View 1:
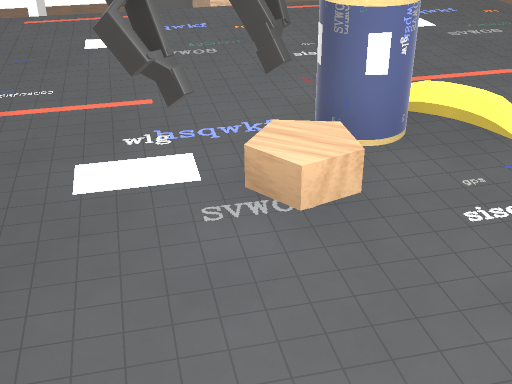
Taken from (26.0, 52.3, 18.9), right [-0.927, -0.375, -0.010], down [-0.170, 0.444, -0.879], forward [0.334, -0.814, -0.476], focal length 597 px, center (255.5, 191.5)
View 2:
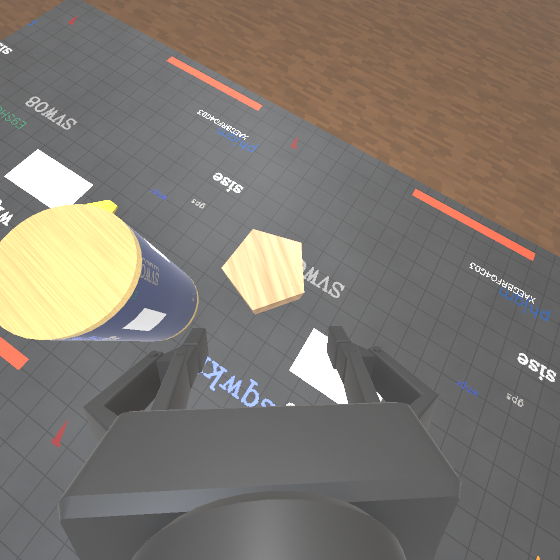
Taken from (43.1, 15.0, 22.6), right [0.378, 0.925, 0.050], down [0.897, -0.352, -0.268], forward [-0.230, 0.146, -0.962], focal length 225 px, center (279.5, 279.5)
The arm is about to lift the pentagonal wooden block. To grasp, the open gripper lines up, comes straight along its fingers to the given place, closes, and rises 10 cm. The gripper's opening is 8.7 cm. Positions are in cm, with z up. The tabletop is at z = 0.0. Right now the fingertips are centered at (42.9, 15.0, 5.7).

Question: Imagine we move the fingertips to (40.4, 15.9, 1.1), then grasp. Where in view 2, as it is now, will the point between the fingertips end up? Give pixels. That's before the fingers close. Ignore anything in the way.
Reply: (267, 311)

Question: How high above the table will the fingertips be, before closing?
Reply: 1.1 cm

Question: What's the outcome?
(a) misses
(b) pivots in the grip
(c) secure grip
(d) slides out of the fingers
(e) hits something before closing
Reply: d

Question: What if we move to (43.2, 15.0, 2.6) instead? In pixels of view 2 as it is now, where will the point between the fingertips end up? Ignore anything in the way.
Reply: (269, 343)

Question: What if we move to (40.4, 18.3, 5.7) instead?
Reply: (296, 292)
